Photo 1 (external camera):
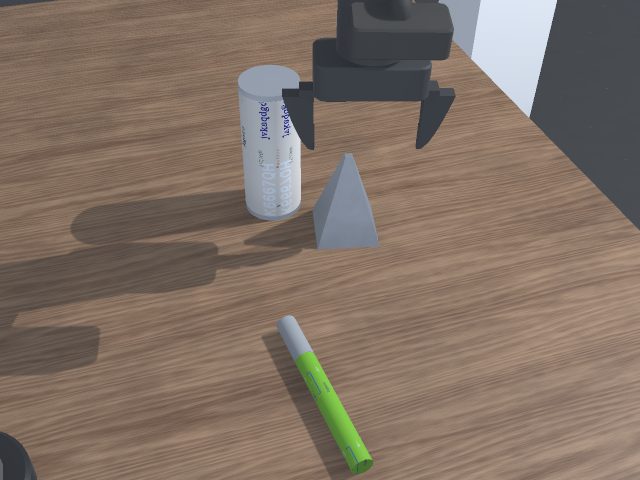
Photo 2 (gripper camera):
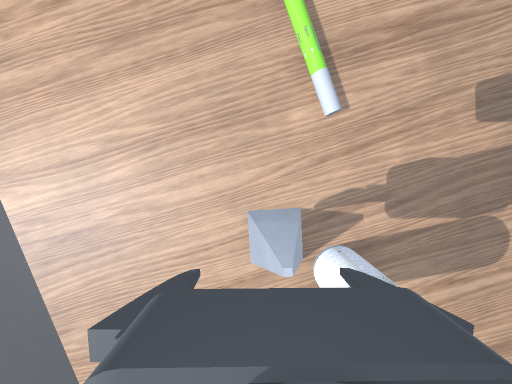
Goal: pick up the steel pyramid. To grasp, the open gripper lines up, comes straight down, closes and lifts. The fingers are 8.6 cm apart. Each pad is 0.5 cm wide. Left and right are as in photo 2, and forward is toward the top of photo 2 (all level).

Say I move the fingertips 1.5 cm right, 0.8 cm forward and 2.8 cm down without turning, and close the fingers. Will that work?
No

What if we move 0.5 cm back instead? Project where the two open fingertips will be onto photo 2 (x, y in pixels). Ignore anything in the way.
(200, 280) and (339, 279)

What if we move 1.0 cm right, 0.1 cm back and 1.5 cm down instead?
(221, 262) and (346, 261)

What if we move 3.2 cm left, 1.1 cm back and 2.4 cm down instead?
(165, 271) and (282, 269)

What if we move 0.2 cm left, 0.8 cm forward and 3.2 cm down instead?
(207, 242) and (320, 241)
